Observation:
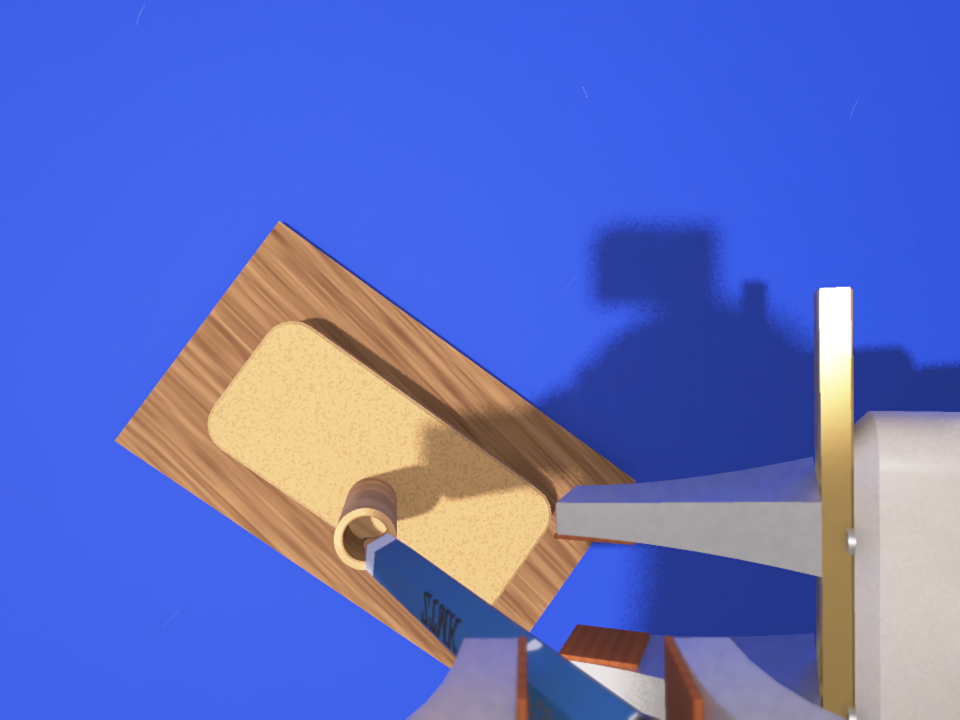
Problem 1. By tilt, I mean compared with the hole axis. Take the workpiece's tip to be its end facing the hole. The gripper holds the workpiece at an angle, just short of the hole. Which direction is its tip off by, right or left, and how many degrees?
Left, 17 degrees
